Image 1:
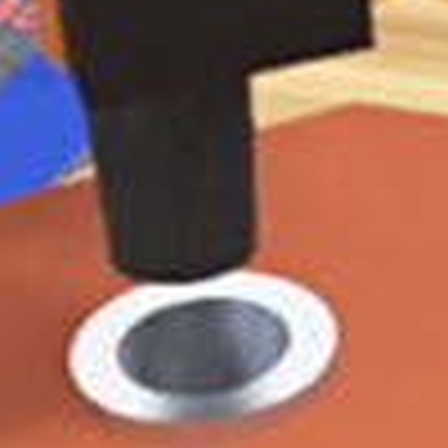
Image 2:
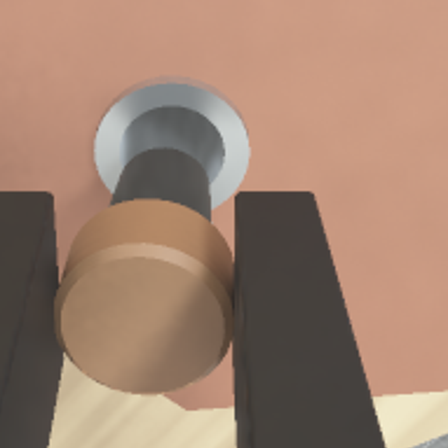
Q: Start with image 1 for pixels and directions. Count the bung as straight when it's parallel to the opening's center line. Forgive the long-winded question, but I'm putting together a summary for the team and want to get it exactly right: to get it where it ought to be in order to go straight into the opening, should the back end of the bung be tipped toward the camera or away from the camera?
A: Toward

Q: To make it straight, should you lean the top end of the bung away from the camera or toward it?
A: toward

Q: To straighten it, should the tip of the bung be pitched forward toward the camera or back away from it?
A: The tip should be pitched back away from the camera.

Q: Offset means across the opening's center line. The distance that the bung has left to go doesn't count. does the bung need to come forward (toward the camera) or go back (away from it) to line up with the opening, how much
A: forward, 0.7 mm

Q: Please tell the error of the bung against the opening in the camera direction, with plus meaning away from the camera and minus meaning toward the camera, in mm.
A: +0.7 mm

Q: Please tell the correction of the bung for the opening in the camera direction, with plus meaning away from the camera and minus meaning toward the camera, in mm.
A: -0.7 mm
